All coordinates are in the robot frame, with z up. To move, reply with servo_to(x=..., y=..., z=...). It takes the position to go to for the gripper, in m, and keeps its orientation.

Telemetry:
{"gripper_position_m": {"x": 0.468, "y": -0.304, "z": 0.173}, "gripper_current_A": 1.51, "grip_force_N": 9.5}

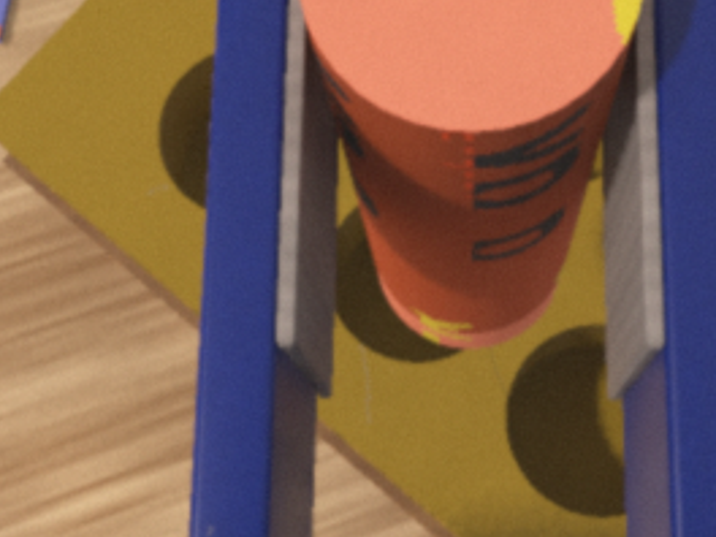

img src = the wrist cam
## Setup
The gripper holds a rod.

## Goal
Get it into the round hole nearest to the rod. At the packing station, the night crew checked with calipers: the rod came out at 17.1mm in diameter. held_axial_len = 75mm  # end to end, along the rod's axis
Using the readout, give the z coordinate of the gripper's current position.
0.173 m
